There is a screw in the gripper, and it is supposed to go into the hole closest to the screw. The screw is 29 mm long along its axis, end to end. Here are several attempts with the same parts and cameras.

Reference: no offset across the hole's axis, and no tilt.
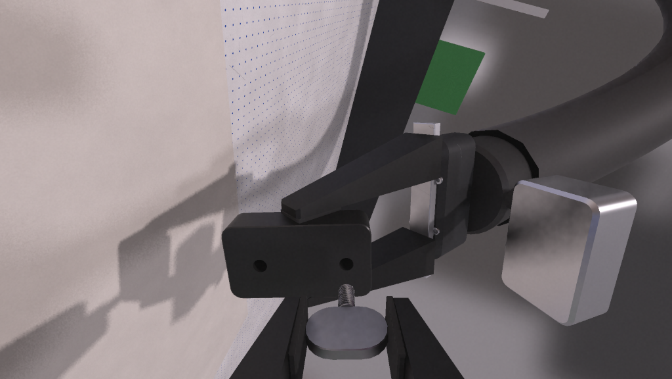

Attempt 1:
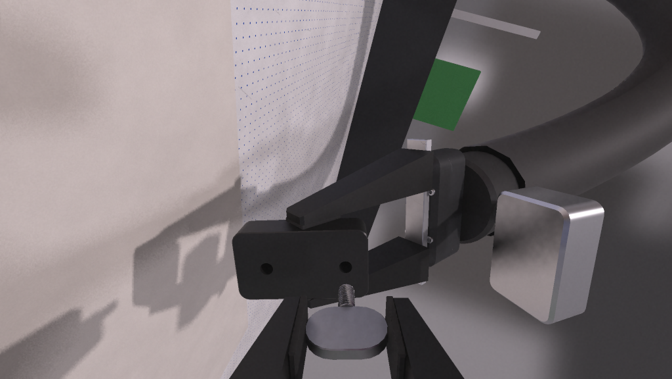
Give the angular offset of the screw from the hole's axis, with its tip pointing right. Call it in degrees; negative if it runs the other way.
0
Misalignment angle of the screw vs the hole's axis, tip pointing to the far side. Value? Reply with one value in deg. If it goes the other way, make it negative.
-3
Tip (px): (346, 290)
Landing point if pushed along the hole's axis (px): (346, 254)

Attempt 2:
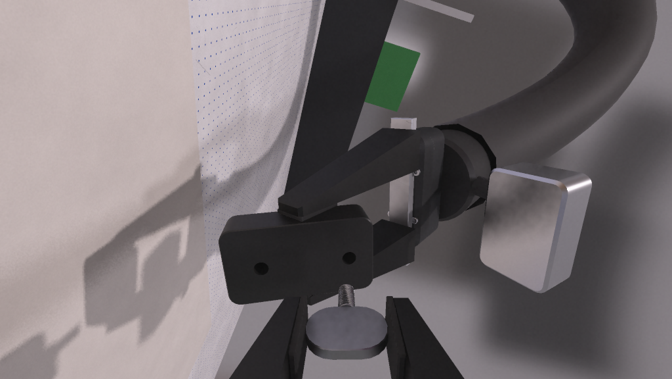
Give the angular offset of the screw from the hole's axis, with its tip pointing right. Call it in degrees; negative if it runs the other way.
+10
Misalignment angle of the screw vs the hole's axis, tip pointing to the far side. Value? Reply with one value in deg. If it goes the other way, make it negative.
+3
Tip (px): (346, 290)
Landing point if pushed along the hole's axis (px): (338, 261)

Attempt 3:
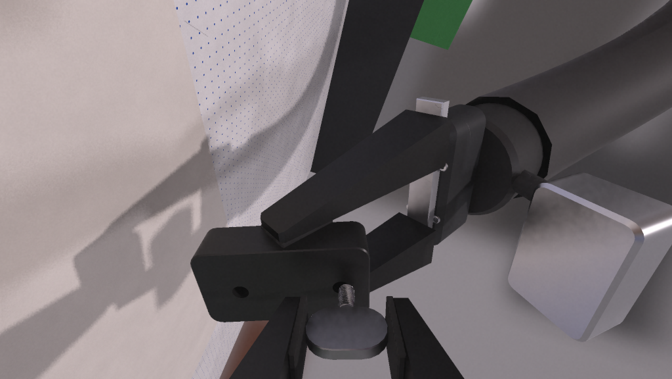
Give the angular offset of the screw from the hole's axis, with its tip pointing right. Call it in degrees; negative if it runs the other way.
+2
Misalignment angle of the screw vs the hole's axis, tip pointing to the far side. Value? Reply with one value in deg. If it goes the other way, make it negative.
+11
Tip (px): (346, 290)
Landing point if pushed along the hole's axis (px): (346, 288)
